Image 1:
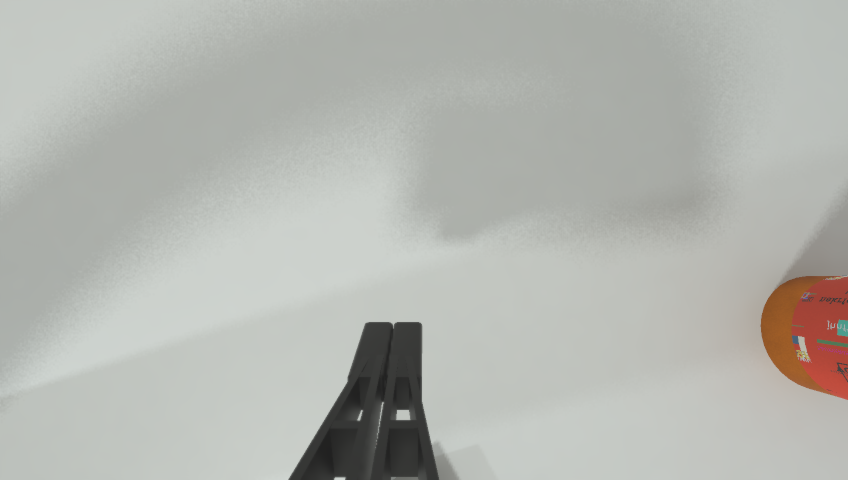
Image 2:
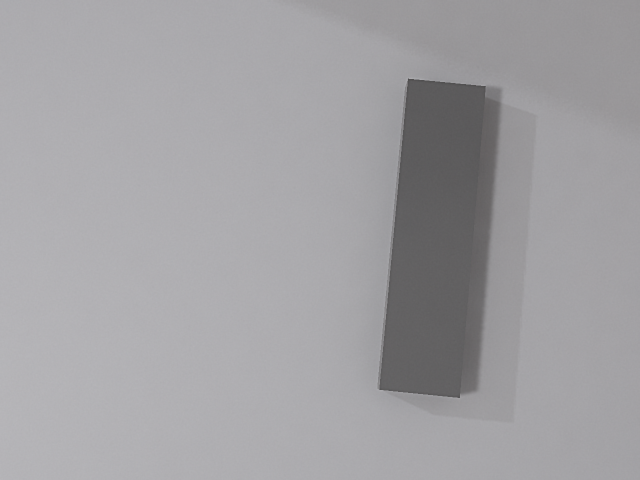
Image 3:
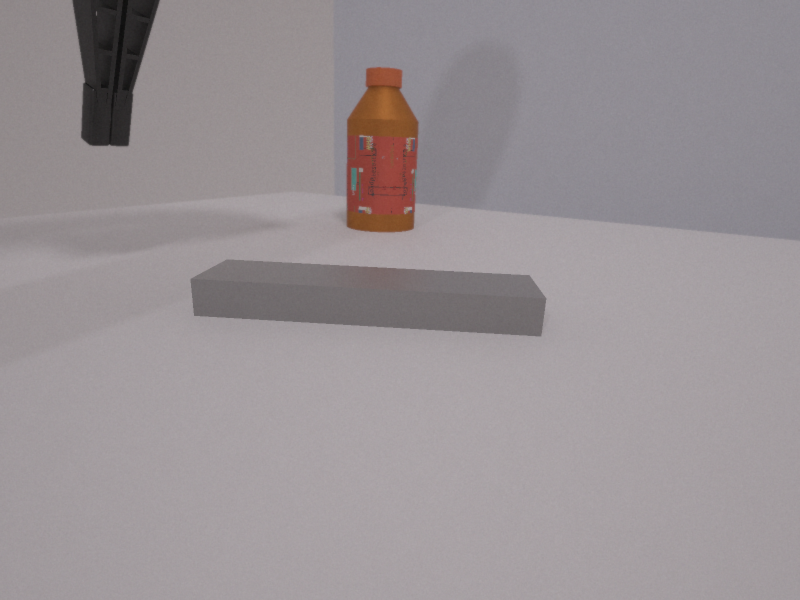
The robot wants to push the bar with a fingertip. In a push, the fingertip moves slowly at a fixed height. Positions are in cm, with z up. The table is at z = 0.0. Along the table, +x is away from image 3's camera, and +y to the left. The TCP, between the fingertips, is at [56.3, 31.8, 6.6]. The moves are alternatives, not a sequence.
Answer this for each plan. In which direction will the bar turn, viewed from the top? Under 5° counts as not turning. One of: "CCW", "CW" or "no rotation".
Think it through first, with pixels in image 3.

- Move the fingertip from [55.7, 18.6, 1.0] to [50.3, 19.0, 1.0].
Center of mass: [370, 294]
Path: [365, 263] to [346, 292]
Looking along the push, its line passes 0.9 cm right of the center of mass.
Pushing on the right turns it counterclockwise.
Answer: CCW

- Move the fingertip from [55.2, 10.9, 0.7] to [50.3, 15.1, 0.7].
Center of mass: [370, 294]
Path: [511, 275] to [438, 302]
Looking along the push, its line passes 2.6 cm left of the center of mass.
Pushing on the left turns it clockwise.
Answer: CW

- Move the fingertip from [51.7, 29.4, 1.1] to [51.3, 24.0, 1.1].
Center of mass: [370, 294]
Path: [117, 274] to [236, 281]
The line of the push goes through the center of mass.
That leaves almost no lever to turn it.
Answer: no rotation
